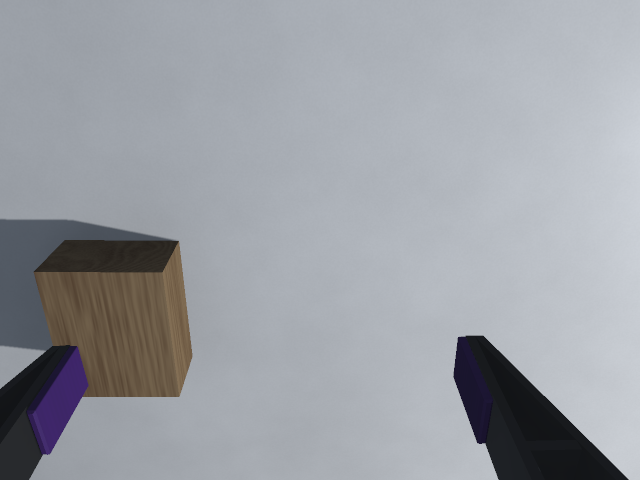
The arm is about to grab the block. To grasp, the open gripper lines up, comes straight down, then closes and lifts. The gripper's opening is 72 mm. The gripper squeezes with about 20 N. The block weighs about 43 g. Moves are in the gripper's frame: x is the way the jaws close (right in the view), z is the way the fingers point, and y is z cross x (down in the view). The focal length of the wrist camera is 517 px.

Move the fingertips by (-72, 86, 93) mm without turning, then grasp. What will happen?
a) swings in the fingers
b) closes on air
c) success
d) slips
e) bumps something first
c

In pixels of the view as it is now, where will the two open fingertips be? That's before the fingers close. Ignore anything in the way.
(45, 385) and (214, 381)

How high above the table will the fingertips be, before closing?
18 mm

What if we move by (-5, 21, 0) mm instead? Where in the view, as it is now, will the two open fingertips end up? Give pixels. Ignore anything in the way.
(81, 443) and (422, 434)

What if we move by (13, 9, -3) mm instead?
(154, 410) and (521, 401)

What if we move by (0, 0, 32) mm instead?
(135, 280) and (423, 273)

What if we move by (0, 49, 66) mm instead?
(189, 351) and (394, 346)
